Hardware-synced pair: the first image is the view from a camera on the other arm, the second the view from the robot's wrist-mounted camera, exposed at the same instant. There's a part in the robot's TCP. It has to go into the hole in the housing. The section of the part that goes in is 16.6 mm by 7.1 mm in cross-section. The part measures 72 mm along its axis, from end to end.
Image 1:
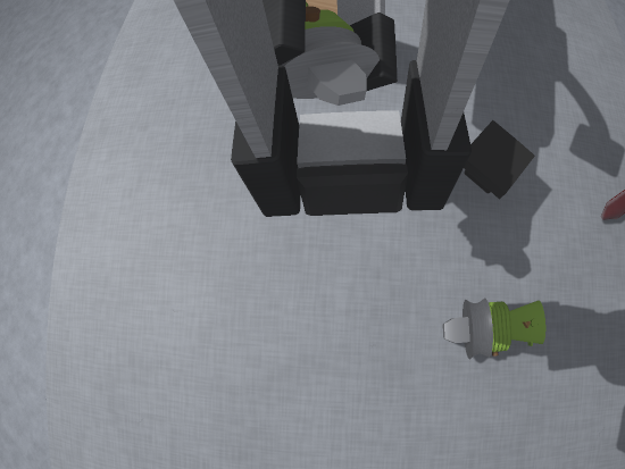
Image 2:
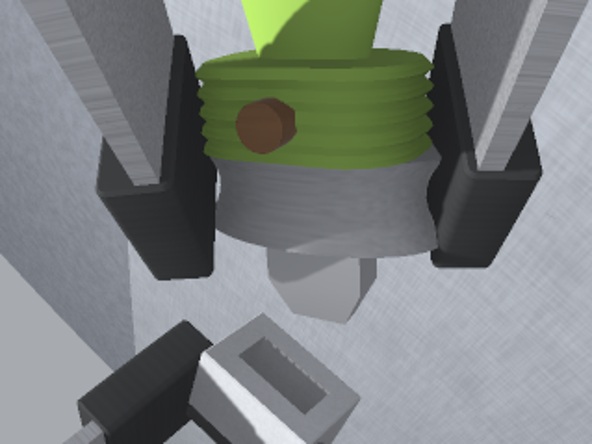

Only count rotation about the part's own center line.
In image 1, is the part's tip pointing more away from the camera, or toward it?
toward
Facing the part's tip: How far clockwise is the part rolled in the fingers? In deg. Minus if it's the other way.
-27
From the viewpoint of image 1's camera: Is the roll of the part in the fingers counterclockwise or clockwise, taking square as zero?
counterclockwise
